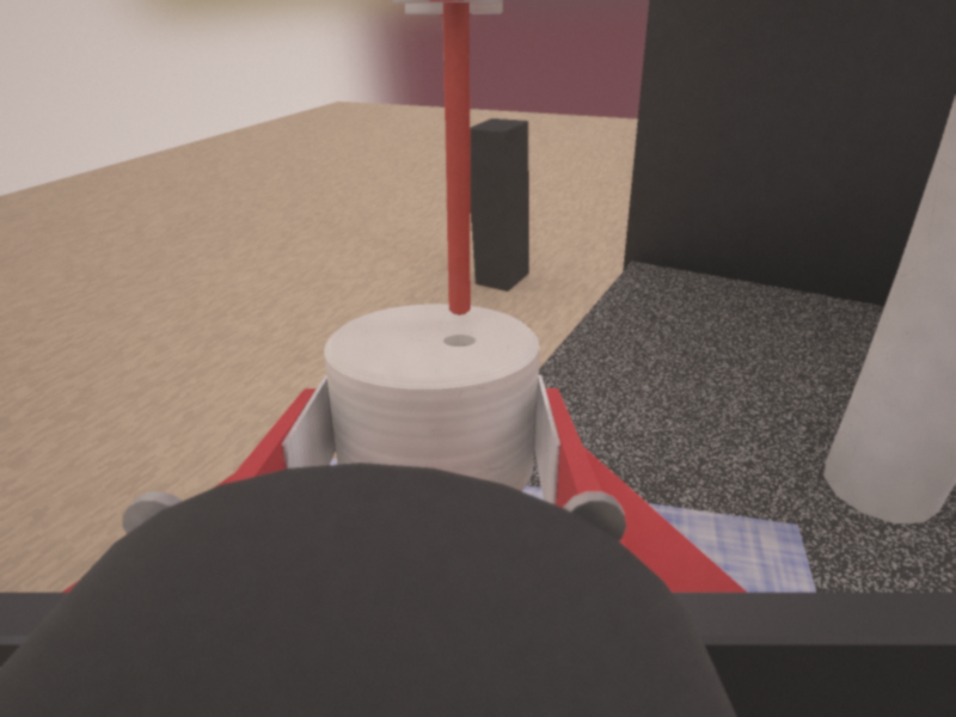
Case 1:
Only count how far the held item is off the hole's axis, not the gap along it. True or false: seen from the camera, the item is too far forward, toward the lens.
False
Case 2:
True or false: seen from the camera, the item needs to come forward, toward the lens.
True
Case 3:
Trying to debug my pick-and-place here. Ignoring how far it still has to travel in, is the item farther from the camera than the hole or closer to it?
Farther
